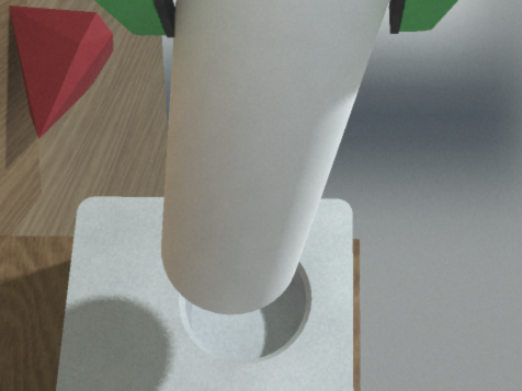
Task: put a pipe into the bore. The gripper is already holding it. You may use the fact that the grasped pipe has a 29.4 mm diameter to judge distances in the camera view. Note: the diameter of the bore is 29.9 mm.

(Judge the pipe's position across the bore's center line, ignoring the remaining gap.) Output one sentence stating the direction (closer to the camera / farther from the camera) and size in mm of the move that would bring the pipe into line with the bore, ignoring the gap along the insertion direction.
Move it 1 mm farther from the camera.
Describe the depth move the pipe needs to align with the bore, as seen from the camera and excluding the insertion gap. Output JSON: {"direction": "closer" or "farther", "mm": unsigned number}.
{"direction": "farther", "mm": 1}
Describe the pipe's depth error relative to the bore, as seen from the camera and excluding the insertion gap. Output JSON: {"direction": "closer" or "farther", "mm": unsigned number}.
{"direction": "closer", "mm": 1}
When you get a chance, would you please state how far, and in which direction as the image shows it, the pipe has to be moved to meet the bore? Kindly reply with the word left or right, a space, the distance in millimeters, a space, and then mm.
right 1 mm
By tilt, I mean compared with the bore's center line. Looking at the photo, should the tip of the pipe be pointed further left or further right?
It should be pointed further right.
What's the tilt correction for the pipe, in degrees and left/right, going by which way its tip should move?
9° right
